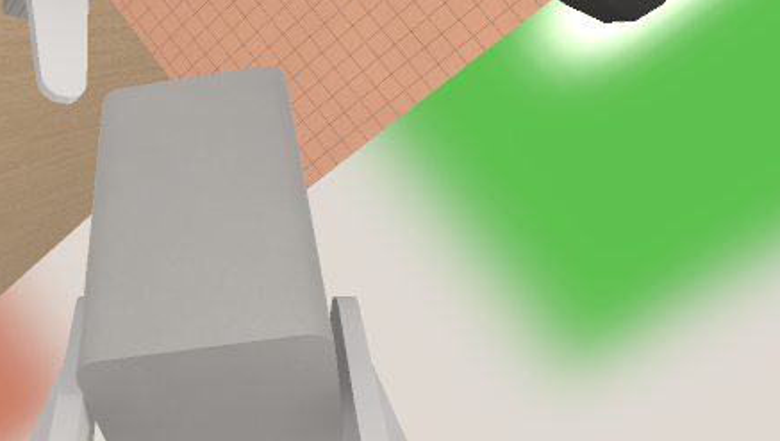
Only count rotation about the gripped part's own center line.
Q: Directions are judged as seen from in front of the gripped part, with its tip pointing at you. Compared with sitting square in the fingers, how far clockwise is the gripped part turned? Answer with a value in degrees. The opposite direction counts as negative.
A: 9.4

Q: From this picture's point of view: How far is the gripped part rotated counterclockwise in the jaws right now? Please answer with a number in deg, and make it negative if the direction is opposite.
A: 9.4

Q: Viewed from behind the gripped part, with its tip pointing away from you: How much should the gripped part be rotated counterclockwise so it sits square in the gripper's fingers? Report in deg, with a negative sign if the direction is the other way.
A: -9.4
